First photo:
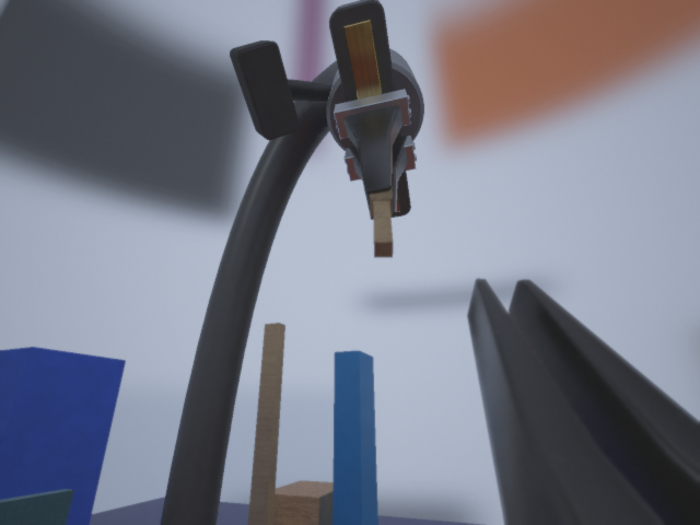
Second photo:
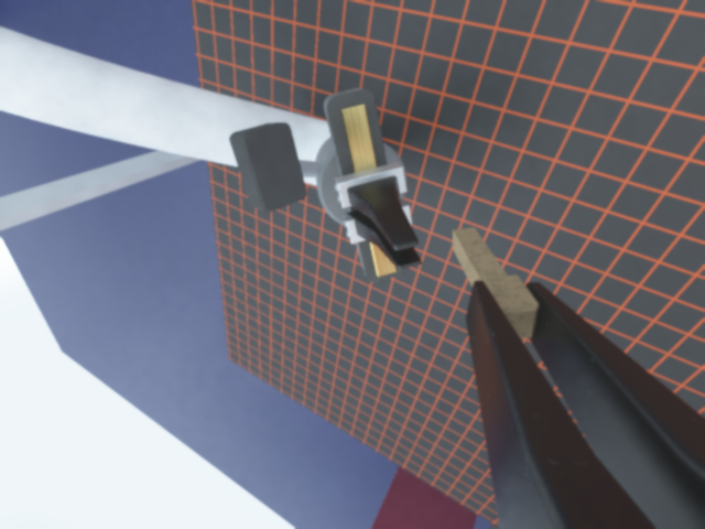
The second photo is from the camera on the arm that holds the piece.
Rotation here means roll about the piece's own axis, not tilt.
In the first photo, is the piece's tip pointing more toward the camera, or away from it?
toward

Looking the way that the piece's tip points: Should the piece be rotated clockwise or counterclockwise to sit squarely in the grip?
clockwise

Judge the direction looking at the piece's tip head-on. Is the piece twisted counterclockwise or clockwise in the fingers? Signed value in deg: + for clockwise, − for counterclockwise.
9.4

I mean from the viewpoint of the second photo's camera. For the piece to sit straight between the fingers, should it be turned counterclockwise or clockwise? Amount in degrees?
clockwise, 9.4°
